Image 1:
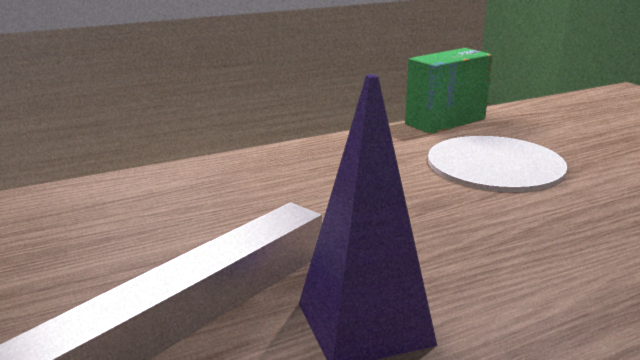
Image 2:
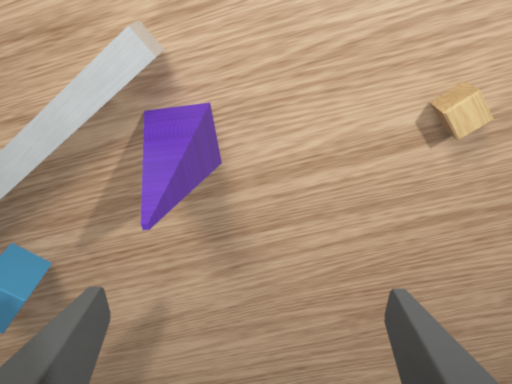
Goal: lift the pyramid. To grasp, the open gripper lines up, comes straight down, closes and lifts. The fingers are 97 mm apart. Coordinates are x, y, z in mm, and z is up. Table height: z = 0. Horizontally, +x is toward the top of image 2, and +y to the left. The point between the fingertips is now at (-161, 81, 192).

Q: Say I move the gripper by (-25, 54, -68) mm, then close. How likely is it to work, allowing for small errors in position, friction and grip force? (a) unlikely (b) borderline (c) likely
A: a

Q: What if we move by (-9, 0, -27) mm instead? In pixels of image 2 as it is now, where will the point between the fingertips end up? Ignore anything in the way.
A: (249, 268)

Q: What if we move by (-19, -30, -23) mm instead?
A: (320, 294)

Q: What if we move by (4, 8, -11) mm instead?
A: (225, 271)

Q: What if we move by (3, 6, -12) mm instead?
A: (232, 271)

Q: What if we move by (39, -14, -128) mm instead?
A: (275, 89)

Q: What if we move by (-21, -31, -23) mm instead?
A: (322, 297)
